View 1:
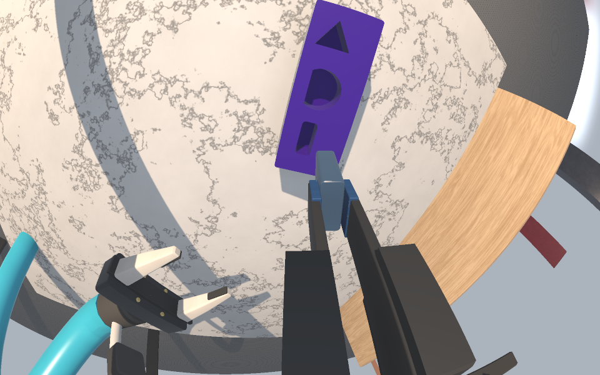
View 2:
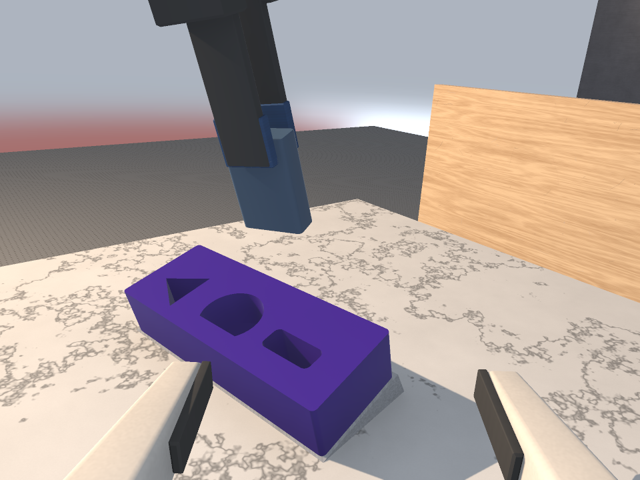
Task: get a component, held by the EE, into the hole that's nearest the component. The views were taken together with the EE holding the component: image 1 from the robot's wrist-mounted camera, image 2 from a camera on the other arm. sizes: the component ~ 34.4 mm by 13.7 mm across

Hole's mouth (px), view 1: (306, 138)
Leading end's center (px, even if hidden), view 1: (324, 171)
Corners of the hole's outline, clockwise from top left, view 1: (303, 120), (318, 124), (309, 156), (294, 152)
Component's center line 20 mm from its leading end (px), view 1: (326, 184)
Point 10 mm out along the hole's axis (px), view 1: (306, 142)
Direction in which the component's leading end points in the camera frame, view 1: [0.02, -0.48, 0.88]
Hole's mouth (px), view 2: (291, 347)
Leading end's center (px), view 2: (278, 224)
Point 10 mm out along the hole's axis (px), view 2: (288, 335)
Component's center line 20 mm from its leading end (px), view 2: (270, 189)
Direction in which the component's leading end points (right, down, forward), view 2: [0.16, 0.83, 0.54]
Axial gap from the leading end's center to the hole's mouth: 77 mm
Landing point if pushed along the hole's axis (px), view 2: (301, 334)
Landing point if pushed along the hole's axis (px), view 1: (317, 139)

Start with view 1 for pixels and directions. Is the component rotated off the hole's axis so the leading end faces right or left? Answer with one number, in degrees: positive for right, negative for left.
0.9

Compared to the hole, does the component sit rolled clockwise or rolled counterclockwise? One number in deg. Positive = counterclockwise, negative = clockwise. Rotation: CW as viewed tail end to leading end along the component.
14.5

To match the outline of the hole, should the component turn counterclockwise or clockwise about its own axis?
Clockwise

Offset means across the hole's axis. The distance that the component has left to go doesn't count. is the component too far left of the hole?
no

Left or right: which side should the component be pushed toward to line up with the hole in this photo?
left

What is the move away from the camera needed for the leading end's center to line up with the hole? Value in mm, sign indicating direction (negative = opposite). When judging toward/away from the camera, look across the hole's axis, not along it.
-2

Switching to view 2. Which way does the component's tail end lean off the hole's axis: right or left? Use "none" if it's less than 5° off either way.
none

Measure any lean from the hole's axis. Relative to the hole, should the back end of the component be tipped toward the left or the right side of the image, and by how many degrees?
Toward the right side, 2.0 degrees

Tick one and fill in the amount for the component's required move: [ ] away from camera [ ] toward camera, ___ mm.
Toward camera, 9 mm

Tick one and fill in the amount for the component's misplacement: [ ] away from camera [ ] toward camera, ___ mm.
Away from camera, 9 mm
